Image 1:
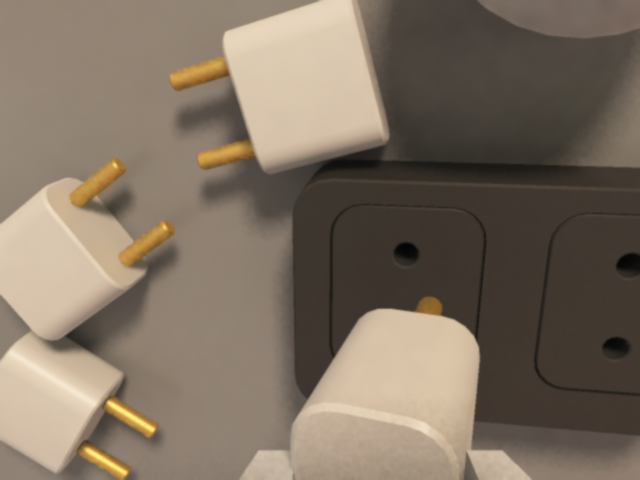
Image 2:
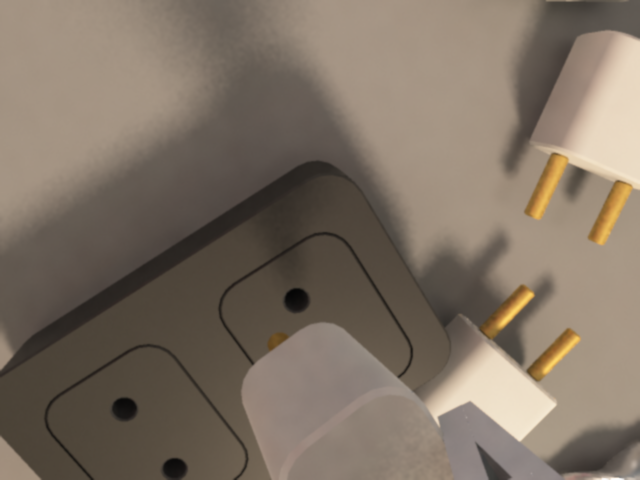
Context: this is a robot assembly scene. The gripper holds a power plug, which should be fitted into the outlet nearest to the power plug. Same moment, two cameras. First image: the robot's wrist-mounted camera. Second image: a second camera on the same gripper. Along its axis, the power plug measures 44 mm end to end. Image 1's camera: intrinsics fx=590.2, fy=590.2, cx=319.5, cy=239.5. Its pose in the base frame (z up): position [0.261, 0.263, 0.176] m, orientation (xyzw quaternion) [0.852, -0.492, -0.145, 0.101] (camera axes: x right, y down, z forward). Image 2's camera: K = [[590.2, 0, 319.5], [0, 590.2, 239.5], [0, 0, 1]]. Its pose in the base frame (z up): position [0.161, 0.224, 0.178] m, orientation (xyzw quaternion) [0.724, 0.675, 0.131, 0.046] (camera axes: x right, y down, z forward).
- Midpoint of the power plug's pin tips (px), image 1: (427, 353)
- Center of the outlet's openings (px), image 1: (403, 295)
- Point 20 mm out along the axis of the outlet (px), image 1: (402, 338)
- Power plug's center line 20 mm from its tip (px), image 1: (406, 413)
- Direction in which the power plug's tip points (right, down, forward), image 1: [0.32, -0.30, 0.90]
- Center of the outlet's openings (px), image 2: (319, 333)
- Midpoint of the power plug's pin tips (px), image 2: (305, 380)
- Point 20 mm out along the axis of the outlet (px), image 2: (332, 374)
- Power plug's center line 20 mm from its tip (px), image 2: (337, 427)
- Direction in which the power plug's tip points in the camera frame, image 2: [-0.28, -0.14, 0.95]
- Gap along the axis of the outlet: 20.8 mm
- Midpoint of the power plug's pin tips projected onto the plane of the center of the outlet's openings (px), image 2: (295, 336)
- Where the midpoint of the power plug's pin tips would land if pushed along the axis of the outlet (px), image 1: (425, 306)
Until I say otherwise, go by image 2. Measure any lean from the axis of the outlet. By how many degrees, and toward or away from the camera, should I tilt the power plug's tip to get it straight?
3 degrees, toward the camera.
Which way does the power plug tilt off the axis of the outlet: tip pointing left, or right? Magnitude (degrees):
10° left
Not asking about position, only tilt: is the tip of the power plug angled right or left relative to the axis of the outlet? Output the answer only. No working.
Left
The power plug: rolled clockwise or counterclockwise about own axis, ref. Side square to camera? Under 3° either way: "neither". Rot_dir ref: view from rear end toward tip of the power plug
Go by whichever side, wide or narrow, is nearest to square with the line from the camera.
neither
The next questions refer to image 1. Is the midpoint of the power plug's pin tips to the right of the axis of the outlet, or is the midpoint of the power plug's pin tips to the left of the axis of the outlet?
Right
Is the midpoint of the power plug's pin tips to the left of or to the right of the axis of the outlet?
Right
